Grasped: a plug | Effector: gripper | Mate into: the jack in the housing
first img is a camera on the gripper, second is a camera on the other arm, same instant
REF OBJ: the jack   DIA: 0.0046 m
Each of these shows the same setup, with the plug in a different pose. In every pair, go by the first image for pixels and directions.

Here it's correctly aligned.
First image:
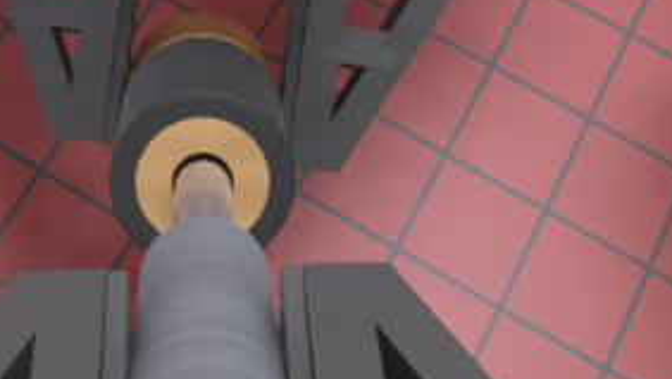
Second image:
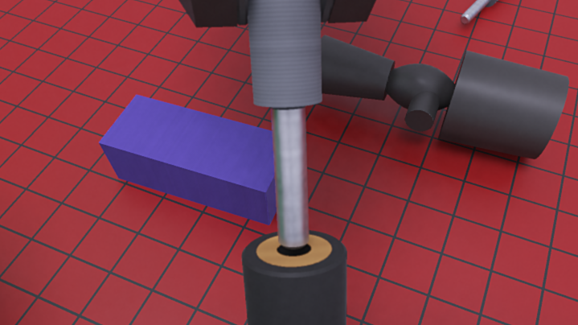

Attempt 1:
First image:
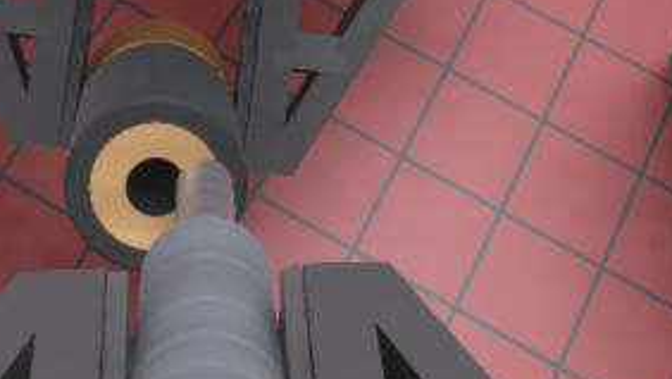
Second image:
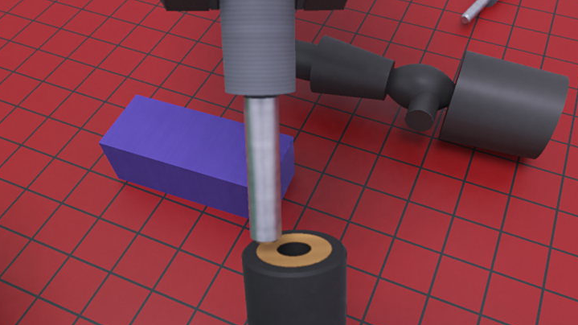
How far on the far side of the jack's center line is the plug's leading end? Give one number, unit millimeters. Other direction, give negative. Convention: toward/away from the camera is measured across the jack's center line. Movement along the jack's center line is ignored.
-0.8
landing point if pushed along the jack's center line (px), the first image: [203, 174]
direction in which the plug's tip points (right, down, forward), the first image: [-0.02, -0.15, 0.99]
